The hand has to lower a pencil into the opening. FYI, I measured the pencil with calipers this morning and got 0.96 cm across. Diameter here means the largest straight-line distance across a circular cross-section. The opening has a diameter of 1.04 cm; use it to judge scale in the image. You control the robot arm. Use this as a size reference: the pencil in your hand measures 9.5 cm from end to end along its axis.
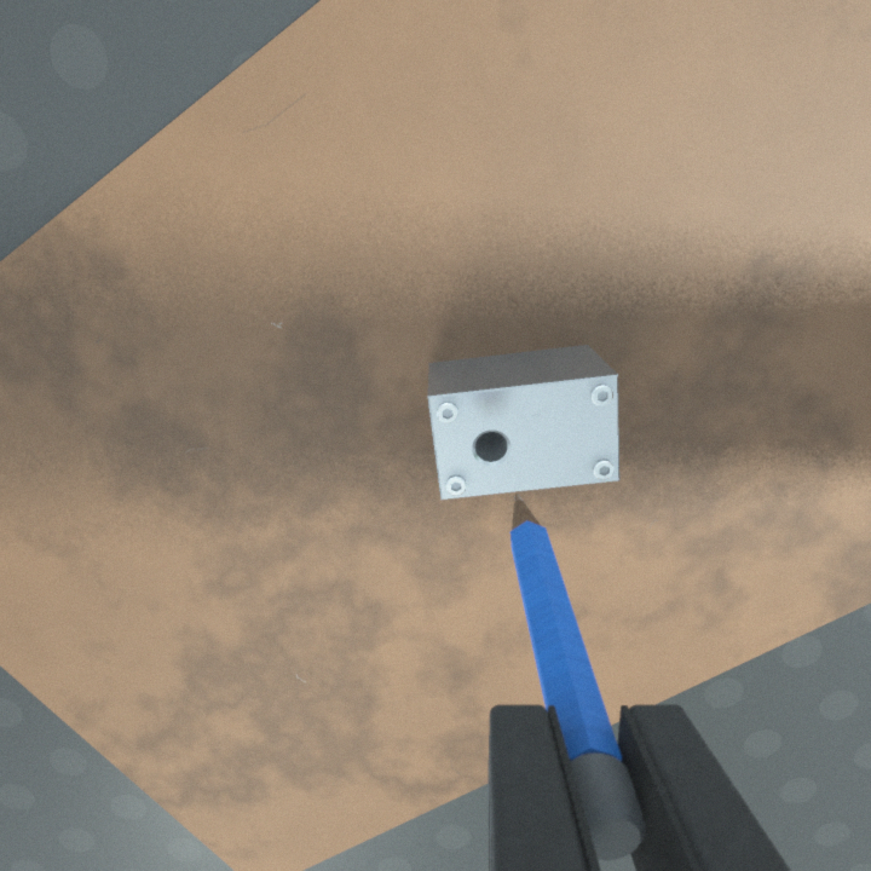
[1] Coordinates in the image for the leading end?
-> (516, 495)
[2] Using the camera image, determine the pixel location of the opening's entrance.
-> (491, 448)
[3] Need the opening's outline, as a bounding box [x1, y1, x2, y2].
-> [475, 432, 507, 463]
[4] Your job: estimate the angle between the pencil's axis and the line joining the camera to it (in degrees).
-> 28°
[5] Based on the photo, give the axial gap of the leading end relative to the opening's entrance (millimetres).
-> 33.5 mm
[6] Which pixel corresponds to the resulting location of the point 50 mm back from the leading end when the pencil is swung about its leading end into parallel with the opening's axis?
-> (548, 612)
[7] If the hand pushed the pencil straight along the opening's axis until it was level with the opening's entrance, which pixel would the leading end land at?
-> (504, 447)
